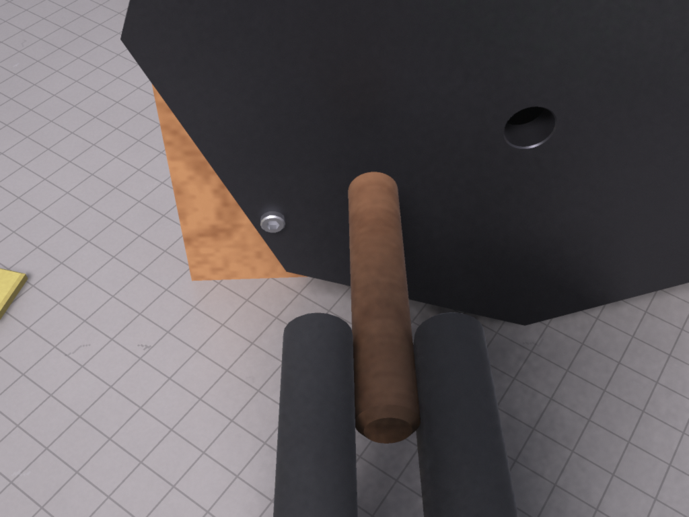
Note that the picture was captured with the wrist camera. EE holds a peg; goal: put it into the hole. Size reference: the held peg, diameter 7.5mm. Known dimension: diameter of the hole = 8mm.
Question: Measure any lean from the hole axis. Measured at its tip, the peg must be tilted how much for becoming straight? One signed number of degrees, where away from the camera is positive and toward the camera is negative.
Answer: -4°
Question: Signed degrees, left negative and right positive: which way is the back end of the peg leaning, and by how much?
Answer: -2°
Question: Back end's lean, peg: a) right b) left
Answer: b
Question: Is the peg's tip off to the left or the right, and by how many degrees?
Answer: The right, 2°
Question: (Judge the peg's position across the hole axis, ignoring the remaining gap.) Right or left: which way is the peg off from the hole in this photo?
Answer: It's off to the left.
